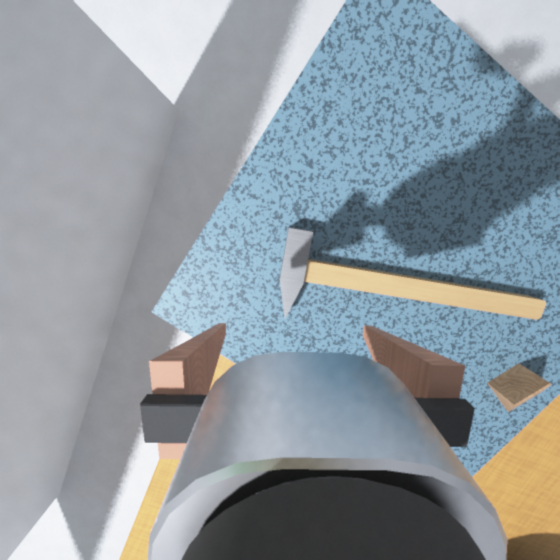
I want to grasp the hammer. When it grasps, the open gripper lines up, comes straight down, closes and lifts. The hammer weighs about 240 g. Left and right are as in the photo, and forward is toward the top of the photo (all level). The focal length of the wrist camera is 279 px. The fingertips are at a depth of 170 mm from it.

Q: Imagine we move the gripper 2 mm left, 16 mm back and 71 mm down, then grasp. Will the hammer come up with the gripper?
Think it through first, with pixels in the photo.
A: Open fingertips: (240, 313) and (336, 314)
Their height above the table: 23 mm
Way in: clear.
Between the pads: nothing. They close 2 mm short of it.
Answer: No

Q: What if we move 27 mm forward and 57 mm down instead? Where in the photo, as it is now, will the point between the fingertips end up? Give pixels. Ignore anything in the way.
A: (291, 268)

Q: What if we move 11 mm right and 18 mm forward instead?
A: (313, 301)
